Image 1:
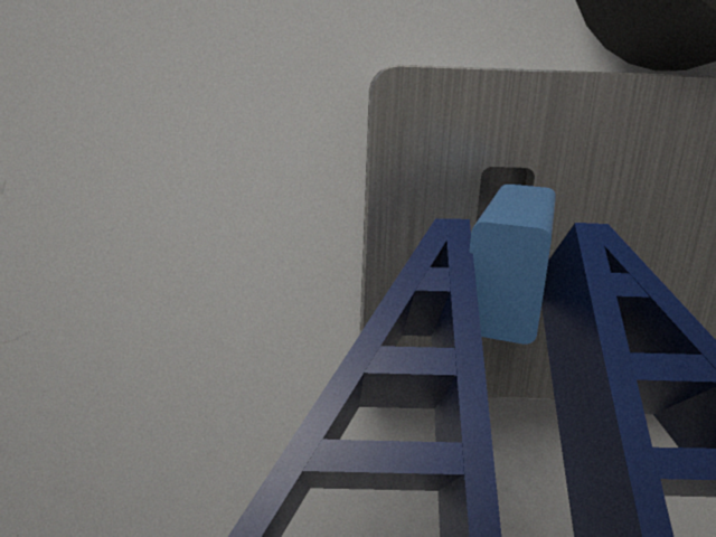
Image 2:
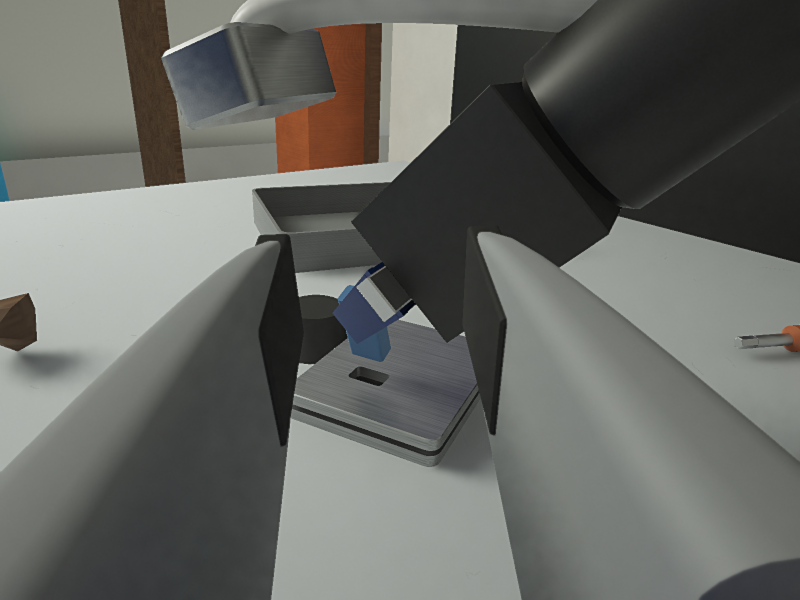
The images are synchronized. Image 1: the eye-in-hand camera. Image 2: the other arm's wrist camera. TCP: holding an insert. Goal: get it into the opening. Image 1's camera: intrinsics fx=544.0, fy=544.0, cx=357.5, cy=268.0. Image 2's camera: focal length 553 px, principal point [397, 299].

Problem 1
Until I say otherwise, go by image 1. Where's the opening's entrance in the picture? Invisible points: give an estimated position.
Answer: [504, 208]
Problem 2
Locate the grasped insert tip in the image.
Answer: [522, 229]
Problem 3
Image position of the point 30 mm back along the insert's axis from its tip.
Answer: [505, 279]
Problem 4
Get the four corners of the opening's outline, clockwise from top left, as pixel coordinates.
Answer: [482, 166], [536, 168], [525, 248], [473, 247]
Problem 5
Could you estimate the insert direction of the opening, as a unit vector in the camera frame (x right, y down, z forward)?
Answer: [-0.01, -0.32, 0.95]
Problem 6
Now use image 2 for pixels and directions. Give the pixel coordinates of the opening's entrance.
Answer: [369, 375]
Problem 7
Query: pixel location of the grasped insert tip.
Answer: [371, 350]
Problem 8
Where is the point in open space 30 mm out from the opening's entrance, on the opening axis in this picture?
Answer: [370, 315]
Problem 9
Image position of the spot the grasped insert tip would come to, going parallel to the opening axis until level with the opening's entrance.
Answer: [370, 376]
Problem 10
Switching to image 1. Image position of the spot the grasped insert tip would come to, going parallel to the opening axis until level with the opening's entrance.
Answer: [502, 212]
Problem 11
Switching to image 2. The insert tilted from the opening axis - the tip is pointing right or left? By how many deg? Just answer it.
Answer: right, 9.5°
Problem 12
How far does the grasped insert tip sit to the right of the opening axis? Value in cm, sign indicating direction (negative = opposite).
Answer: 0.07
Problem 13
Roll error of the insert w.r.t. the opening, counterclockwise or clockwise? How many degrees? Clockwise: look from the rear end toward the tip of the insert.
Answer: 0.0°
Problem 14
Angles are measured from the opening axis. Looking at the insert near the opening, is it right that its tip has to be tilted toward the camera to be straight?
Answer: Yes
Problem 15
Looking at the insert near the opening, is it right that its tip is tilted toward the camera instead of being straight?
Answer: No
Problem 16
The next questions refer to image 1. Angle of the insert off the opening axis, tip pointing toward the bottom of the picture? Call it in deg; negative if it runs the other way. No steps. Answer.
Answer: 0.7
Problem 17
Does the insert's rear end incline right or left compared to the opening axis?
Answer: left
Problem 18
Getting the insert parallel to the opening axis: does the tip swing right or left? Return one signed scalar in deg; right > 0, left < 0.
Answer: -20.5
